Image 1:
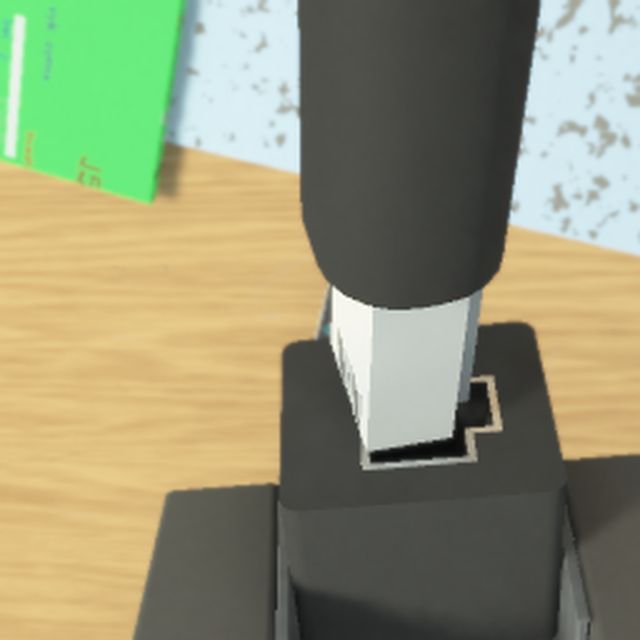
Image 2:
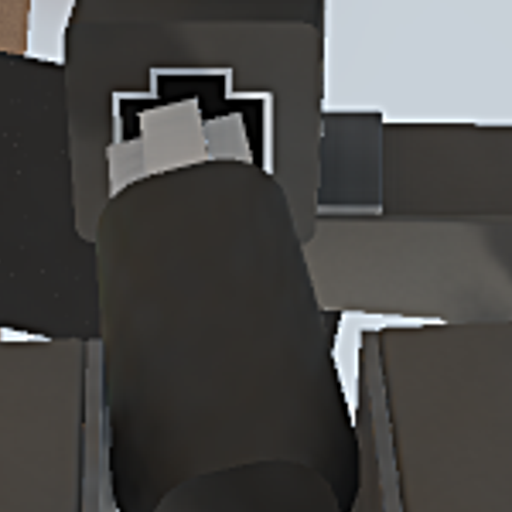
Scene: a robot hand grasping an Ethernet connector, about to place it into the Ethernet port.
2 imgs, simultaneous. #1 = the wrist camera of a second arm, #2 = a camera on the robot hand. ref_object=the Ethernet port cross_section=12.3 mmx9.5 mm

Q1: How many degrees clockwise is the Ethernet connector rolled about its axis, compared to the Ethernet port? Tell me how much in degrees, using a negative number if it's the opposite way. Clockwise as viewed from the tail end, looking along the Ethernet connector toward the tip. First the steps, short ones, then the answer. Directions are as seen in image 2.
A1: Across its tip, its midline runs from (116, 180) to (247, 146)
Matched to the Ethernet port, that would run from (114, 167) to (249, 159)
So it's rolled about 12° counterclockwise
Answer: -12
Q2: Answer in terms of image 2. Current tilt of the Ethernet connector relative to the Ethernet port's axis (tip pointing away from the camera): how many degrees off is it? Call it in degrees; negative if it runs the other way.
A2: 7
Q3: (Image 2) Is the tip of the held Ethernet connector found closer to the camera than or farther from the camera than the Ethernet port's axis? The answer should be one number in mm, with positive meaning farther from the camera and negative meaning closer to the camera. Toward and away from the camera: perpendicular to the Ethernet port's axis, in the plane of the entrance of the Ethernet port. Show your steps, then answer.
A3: Image 2: tip at (181, 163), Ethernet port at (192, 138)
Image 1: tip at (390, 391), Ethernet port at (414, 409)
Let g be the gap along the axis, d the offset away from image 2's camera, and s the offset to the right in image 2
s ≈ -0.5 mm
In image 2 it looks 2.3 mm out along the axis: 0.46 g + 0.89 d = 2.3
In image 1 it looks 1.5 mm out along the axis: 0.79 g + 0.1 d - 0.6 s = 1.5
Solving: g = 1.3 mm, d = 1.9 mm
Answer: 1.9
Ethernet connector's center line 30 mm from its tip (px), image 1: (413, 27)
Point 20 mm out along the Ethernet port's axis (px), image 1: (401, 169)
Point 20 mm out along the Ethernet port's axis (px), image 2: (170, 258)
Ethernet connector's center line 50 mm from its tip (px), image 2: (236, 474)
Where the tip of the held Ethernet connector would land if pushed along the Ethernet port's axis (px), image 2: (183, 156)
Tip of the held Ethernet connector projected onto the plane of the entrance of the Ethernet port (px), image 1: (390, 405)
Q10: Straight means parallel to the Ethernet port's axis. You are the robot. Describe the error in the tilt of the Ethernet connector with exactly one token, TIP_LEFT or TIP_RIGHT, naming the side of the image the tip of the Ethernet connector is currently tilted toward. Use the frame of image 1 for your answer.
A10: TIP_LEFT
